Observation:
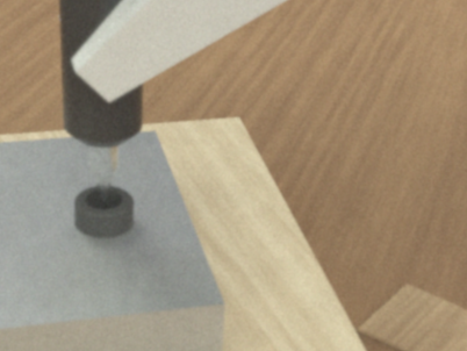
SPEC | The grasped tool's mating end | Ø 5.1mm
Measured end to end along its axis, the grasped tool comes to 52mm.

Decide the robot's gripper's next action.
It's lined up and straight, so guide it straight in.
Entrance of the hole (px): (104, 199)
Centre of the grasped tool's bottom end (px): (104, 200)
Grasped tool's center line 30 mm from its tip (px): (102, 45)
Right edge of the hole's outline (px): (122, 199)
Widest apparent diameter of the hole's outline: 38 px
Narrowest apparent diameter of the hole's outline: 20 px
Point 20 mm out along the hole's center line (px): (102, 99)
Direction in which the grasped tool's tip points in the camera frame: [-0.04, 0.85, 0.53]
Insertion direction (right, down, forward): [-0.04, 0.85, 0.53]
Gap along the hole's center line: 0 mm
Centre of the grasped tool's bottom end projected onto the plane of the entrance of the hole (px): (104, 200)
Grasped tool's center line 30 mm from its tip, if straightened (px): (102, 45)
